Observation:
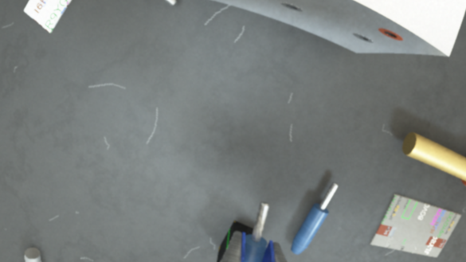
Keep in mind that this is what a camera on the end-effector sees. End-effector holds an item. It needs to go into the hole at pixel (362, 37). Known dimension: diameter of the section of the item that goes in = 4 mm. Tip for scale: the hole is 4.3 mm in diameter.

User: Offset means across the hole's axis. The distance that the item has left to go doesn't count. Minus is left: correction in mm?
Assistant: 10 mm

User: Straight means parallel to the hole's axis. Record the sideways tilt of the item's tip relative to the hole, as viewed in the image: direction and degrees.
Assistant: Left, 8°

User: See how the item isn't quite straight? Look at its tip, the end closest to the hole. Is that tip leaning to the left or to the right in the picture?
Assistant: Left
